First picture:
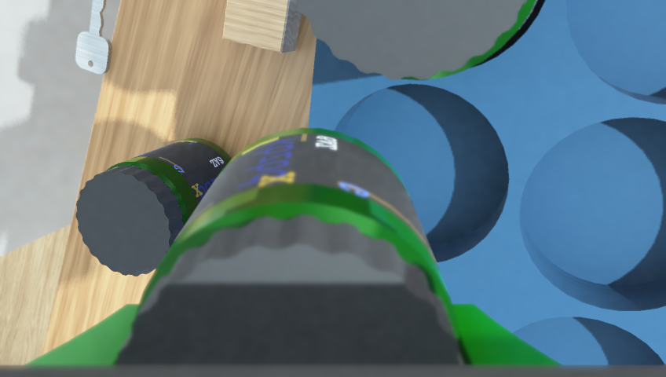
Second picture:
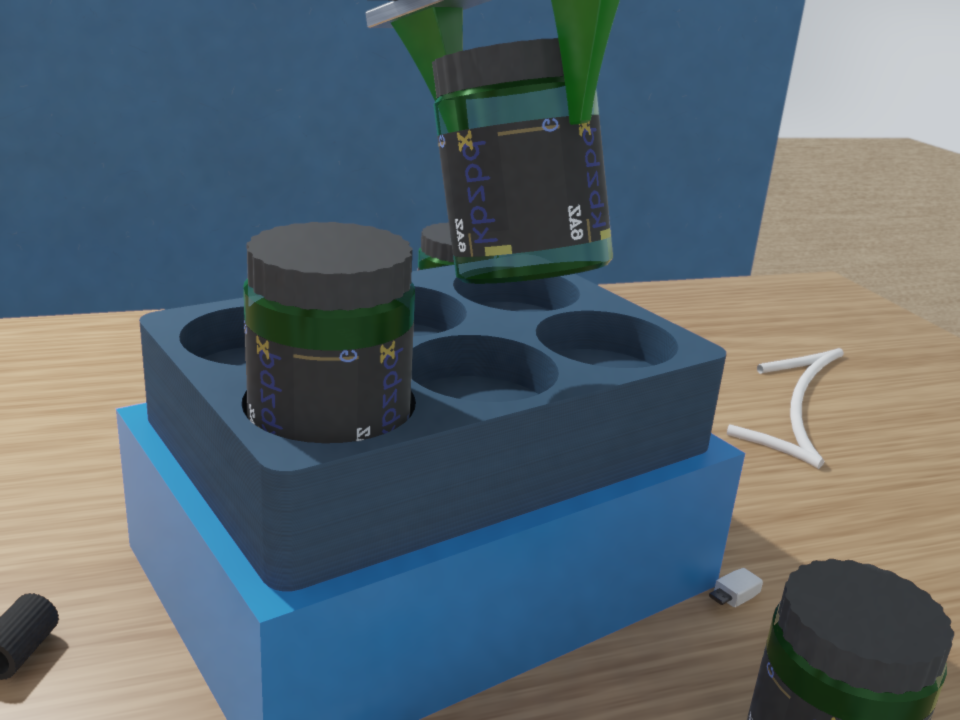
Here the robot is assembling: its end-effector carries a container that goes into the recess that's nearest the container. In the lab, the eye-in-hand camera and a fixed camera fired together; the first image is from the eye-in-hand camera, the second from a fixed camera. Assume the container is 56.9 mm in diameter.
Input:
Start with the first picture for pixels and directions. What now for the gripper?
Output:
Swing the container's rear end 18° to the left, pivoting on its leading end. Shift the container 19.6 mm to the right and 4.5 mm toward the top of the picture. Then push it straight in.
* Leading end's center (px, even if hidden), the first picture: (309, 228)
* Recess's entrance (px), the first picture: (412, 177)
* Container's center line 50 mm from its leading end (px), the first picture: (300, 321)
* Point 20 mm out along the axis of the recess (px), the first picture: (399, 194)
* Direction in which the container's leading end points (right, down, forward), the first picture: [0.00, -0.29, 0.96]
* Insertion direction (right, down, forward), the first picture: [0.31, -0.27, 0.91]
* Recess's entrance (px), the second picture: (481, 365)
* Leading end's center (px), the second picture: (534, 271)
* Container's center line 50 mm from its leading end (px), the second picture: (518, 130)
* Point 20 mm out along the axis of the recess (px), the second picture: (484, 318)
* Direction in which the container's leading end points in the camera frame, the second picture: [0.13, 0.97, 0.18]
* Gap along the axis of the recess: 44.4 mm
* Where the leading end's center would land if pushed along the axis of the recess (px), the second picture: (523, 381)
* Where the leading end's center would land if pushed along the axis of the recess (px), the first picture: (354, 185)
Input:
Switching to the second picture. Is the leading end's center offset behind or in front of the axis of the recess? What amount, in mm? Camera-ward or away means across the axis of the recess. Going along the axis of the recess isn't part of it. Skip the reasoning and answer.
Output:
In front, 11.0 mm
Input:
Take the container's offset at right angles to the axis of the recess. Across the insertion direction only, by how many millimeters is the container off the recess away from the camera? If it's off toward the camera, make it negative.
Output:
-11.0 mm
